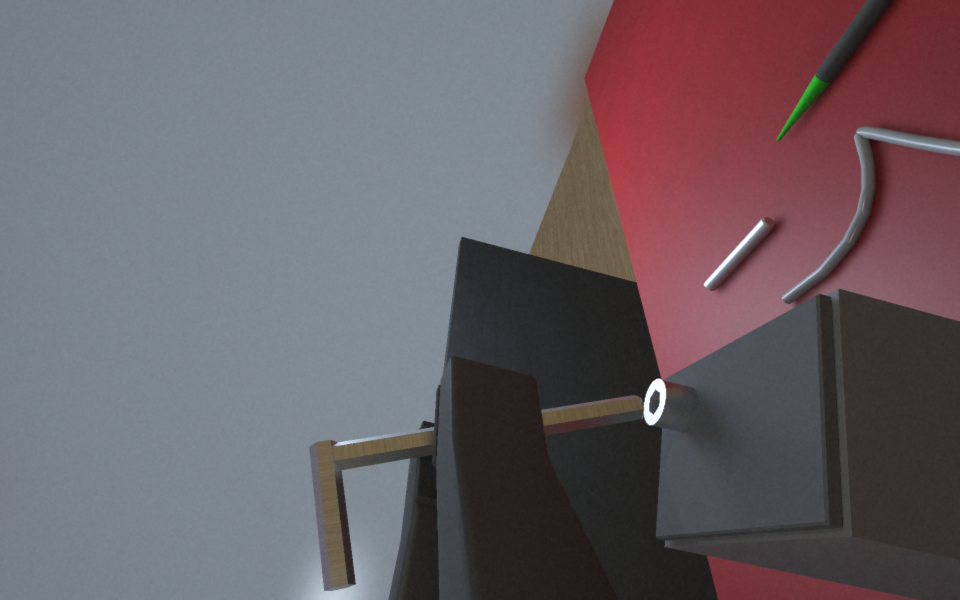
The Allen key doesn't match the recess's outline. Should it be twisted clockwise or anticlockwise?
clockwise

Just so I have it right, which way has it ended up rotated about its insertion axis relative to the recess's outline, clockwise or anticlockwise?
Anticlockwise

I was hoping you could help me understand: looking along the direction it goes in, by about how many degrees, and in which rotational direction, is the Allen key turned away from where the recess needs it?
7.7° counterclockwise

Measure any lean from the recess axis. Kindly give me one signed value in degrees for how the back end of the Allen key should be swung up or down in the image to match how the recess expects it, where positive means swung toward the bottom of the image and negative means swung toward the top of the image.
-20.5°

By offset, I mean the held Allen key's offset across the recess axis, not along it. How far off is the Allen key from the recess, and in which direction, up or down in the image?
2 mm down

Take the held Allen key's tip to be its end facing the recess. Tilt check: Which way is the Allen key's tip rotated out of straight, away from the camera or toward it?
The tip is rotated 5.9° away from the camera.
